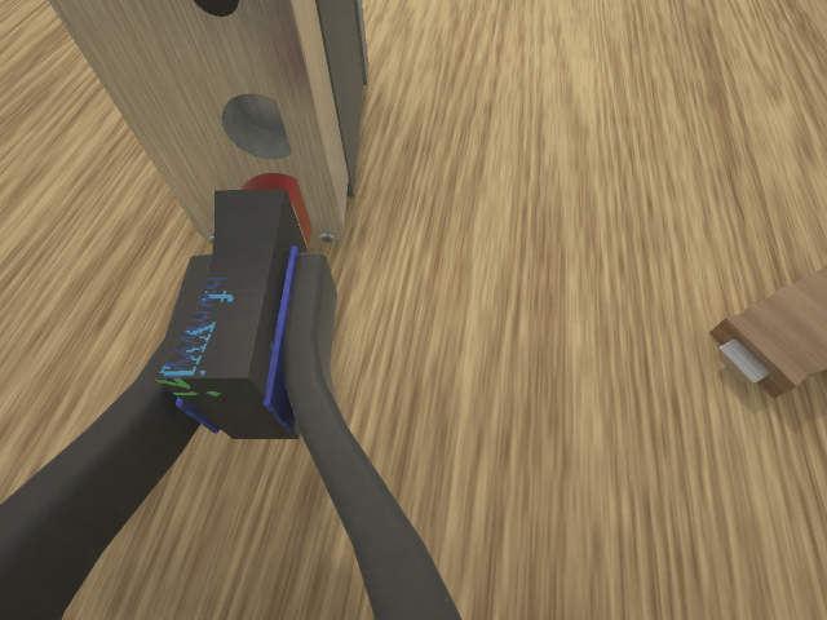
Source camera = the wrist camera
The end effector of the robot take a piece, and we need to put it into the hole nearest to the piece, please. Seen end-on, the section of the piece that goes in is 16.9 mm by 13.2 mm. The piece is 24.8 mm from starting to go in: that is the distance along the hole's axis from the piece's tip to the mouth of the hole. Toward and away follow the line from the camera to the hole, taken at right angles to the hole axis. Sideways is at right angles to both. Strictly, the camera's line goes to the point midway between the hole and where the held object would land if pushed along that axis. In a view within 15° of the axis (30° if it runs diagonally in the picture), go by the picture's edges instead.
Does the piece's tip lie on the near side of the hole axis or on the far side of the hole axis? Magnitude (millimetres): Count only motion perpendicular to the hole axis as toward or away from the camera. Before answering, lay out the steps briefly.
Tip at (282, 202), hole at (262, 128)
Gap along the axis ≈ 24.8 mm
Pushed straight in, it lands at (297, 126)
Its miss has a component of 13.5 px to the near side
Scale that way ≈ 3.41 px/mm
Offset = 13.5 / 3.41 = 4.0 mm
Answer: Near side, 4.0 mm
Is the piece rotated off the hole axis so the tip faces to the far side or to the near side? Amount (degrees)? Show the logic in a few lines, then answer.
If it were straight, the piece would be seen about 47° from end-on
It's seen about 47° from end-on
Its rear end leans 47 - 47 = 0°
Answer: 0°
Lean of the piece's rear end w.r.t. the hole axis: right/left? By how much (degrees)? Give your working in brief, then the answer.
Tip at (282, 202)
30 mm back along its center line: (257, 328)
If it were straight, that would be at (258, 328)
The difference has a component of 1.0 px left
At about 6.03 px/mm, that's 1.0 / 6.03 = 0.2 mm
Its rear end leans asin(0.2 / 30) = 0° that way
Answer: 0°
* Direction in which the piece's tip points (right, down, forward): [0.00, -0.85, 0.52]
